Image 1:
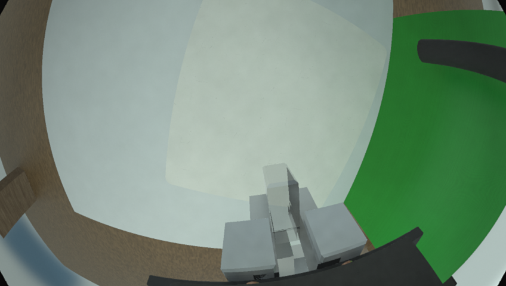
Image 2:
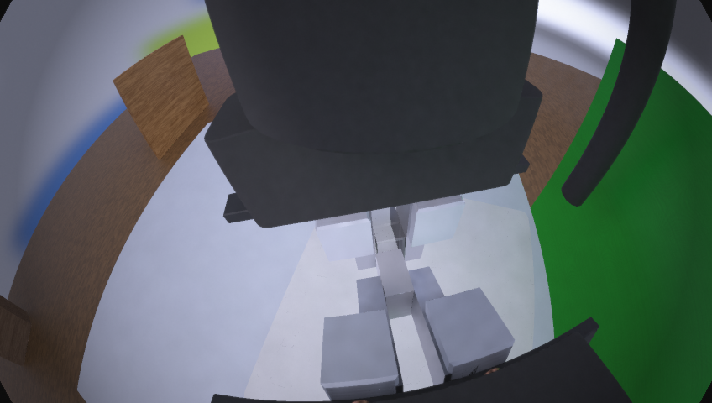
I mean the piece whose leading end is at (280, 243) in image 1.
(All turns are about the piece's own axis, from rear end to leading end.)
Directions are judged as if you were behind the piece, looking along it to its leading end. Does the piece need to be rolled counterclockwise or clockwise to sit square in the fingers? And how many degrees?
0°
